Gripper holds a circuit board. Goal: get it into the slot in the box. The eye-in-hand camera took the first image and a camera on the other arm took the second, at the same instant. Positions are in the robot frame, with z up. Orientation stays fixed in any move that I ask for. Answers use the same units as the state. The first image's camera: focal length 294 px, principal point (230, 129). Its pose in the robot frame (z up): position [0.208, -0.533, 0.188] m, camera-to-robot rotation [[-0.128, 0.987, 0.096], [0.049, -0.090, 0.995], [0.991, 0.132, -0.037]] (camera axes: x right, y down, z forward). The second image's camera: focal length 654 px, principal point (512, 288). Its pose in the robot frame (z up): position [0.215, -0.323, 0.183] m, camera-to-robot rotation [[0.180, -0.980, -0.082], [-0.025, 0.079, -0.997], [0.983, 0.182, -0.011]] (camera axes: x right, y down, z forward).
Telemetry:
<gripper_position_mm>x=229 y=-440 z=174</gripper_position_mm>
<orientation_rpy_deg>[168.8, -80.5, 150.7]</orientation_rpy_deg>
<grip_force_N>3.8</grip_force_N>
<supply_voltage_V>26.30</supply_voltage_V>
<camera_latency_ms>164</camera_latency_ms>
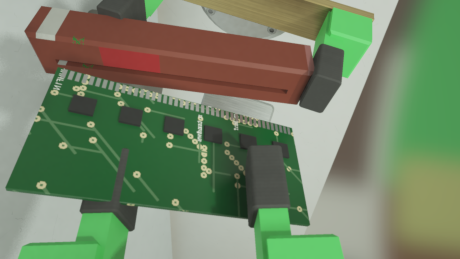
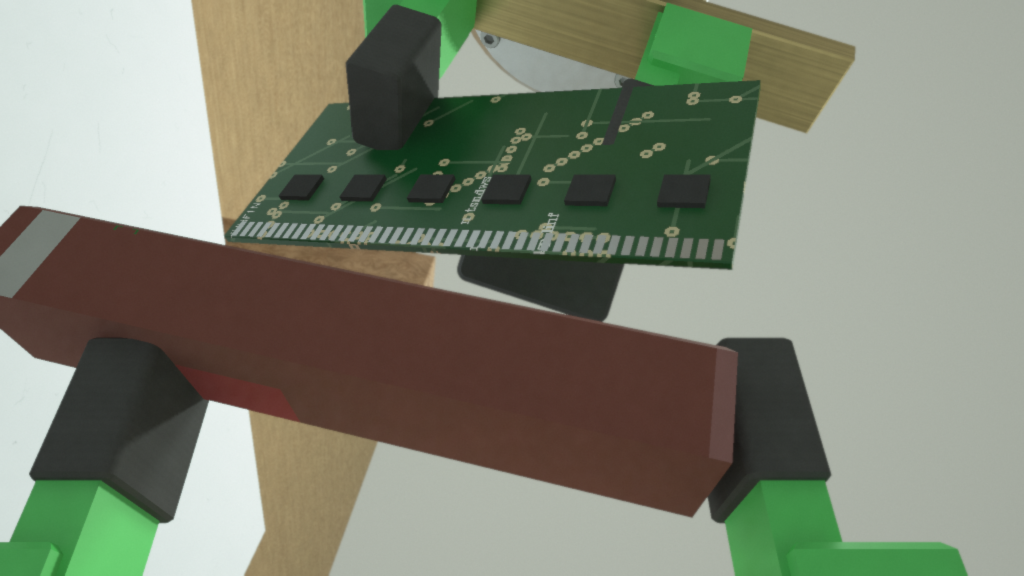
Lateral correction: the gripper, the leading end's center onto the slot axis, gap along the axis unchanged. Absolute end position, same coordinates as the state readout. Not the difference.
x=229 y=-441 z=167
